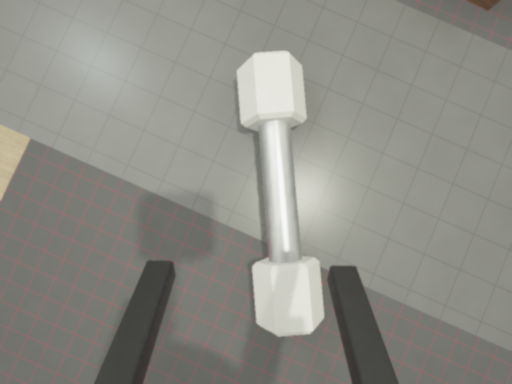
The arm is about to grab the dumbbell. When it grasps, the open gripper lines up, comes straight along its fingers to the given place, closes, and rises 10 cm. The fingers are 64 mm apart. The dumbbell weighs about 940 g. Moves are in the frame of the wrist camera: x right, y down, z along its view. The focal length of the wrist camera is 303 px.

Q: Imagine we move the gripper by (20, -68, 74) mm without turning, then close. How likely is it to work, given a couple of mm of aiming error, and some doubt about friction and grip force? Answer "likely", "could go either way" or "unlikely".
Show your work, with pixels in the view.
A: Open fingertips: (235, 137) and (331, 139)
Their height above the table: 46 mm
Way in: clear.
Between the pads: nothing. They close 12 mm short of it.
Answer: unlikely
